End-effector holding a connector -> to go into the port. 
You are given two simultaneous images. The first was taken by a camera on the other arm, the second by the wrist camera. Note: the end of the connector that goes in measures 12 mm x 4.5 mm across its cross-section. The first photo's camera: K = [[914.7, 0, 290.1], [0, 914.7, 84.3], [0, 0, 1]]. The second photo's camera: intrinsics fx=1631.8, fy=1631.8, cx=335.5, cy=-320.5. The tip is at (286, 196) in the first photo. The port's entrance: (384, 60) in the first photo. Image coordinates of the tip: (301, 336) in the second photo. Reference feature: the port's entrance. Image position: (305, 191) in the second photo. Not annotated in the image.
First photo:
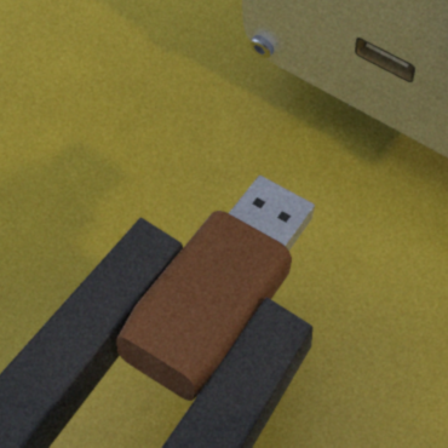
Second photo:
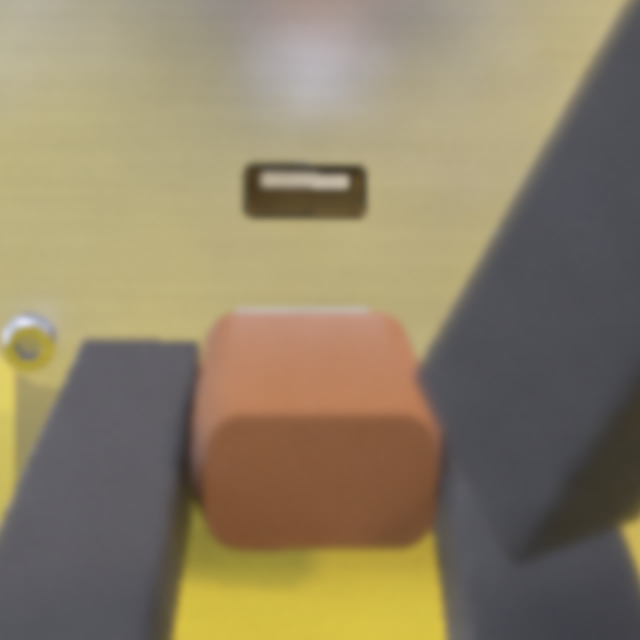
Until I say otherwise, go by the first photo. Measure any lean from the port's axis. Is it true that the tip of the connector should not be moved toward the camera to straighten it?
No
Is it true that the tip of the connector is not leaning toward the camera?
Yes
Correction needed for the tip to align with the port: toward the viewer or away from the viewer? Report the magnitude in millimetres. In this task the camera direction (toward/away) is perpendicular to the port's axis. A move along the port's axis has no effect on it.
0.2 mm toward
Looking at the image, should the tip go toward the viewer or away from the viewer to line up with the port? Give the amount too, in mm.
0.2 mm toward
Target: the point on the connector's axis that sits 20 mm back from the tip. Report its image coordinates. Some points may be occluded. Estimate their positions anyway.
(227, 273)
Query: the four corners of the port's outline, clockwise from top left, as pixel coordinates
(358, 38), (413, 66), (410, 81), (356, 53)
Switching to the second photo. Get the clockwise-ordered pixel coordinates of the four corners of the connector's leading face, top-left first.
(234, 309), (370, 309), (369, 363), (233, 363)
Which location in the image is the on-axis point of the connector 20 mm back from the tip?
(309, 395)
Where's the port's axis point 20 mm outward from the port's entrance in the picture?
(302, 260)
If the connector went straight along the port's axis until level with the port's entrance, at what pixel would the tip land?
(306, 194)
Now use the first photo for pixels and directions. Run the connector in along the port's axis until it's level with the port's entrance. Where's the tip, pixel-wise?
(385, 61)
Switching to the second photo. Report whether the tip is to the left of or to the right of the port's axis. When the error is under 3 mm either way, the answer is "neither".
neither
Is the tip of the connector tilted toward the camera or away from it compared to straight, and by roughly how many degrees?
Away from the camera, 11°
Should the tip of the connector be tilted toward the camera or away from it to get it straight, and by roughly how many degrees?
Toward the camera, 11°
